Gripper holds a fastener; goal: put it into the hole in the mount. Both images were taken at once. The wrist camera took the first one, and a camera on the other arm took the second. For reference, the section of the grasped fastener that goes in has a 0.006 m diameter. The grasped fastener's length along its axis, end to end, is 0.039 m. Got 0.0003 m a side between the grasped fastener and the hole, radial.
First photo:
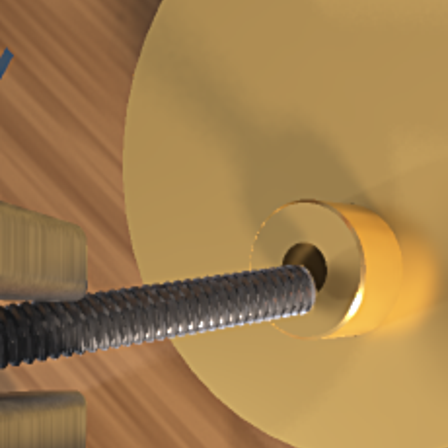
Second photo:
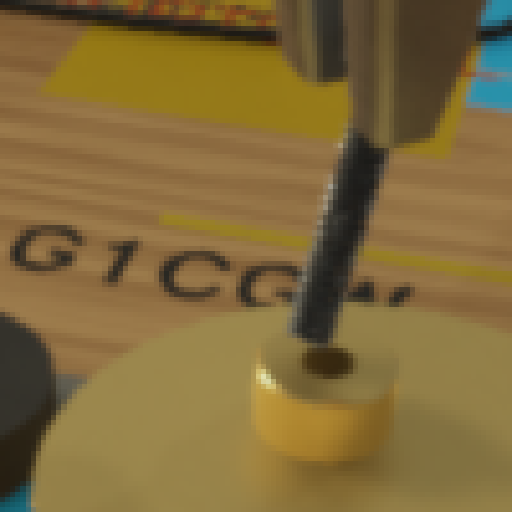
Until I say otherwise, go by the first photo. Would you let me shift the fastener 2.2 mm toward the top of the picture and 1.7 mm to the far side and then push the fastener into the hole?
No. Swing the fastener's back end 7 deg toward the top of the picture and 18 deg to the near side, pivoting on its tip. Then make that move, and guide it straight in.
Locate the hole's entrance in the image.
(304, 270)
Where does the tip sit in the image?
(302, 288)
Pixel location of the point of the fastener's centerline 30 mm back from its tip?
(20, 333)
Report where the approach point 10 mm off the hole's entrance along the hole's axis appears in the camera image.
(244, 269)
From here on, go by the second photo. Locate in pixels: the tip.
(308, 337)
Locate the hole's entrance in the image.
(328, 361)
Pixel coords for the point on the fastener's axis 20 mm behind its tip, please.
(359, 173)
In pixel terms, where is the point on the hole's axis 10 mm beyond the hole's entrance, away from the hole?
(335, 289)
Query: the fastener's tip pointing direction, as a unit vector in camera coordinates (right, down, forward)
[-0.27, 0.87, 0.41]
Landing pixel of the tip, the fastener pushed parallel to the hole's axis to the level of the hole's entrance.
(306, 355)
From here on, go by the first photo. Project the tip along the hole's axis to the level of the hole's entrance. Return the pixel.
(316, 288)
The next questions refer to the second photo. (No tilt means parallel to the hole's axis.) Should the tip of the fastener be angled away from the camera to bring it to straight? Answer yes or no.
yes
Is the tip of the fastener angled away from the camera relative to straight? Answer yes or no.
no
